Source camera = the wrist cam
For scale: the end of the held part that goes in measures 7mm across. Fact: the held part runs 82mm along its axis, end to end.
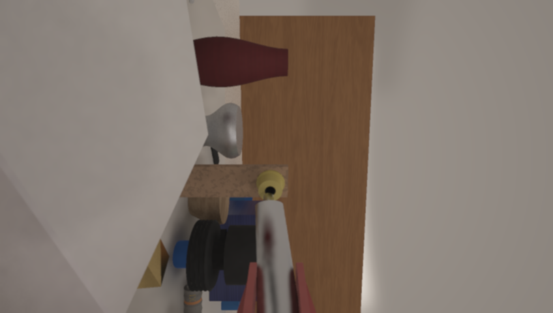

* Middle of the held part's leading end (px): (268, 196)
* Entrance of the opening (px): (270, 191)
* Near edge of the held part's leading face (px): (268, 192)
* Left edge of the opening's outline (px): (264, 190)
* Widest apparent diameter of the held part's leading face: 10 px
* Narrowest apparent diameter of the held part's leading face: 8 px
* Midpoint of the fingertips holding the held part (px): (276, 266)
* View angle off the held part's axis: 38.1°
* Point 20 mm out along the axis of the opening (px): (269, 207)
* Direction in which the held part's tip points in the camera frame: [-0.08, -0.49, 0.87]
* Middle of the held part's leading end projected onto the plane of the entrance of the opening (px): (268, 193)
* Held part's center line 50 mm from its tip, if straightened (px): (265, 250)
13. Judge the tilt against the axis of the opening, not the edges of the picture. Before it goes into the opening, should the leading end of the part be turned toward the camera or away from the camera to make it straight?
away
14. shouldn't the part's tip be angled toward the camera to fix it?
no
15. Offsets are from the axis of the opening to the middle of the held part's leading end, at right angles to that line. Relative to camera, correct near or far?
Near
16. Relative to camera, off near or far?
Far
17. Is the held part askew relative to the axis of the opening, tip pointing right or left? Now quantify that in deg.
Left, 4.9°
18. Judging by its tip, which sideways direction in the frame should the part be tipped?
Right
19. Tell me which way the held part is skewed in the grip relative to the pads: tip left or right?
Left
